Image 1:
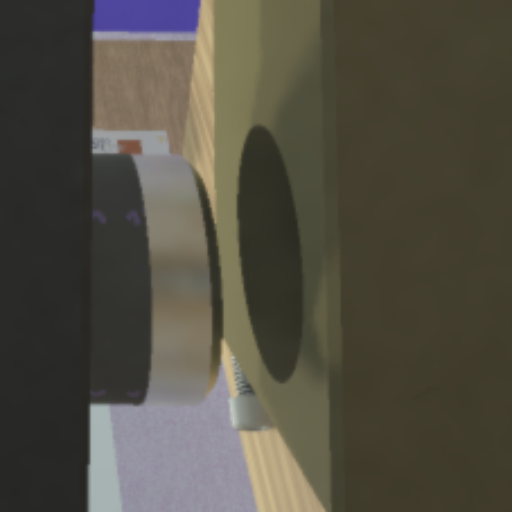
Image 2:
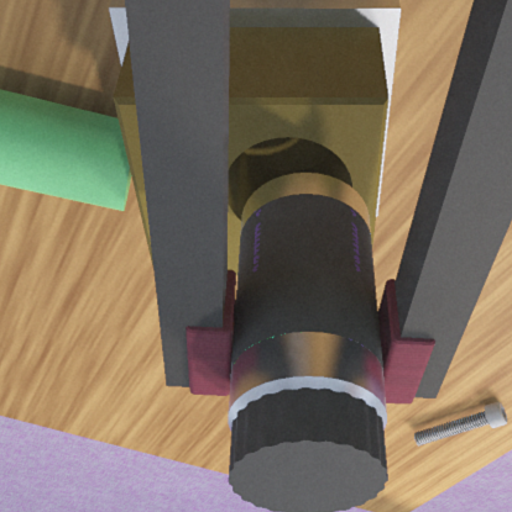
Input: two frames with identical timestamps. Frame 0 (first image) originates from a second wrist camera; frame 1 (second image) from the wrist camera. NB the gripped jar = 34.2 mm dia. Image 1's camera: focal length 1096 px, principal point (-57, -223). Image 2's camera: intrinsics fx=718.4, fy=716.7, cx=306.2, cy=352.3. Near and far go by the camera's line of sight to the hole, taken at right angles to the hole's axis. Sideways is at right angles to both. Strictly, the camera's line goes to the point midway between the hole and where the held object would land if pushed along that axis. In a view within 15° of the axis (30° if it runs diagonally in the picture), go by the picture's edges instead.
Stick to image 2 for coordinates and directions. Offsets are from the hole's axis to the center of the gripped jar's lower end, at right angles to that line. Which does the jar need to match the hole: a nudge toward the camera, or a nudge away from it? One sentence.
It needs a nudge toward the camera.
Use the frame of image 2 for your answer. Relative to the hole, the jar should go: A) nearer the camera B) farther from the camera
A
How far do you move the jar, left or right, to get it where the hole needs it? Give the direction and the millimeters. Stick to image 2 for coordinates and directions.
4.6 mm left
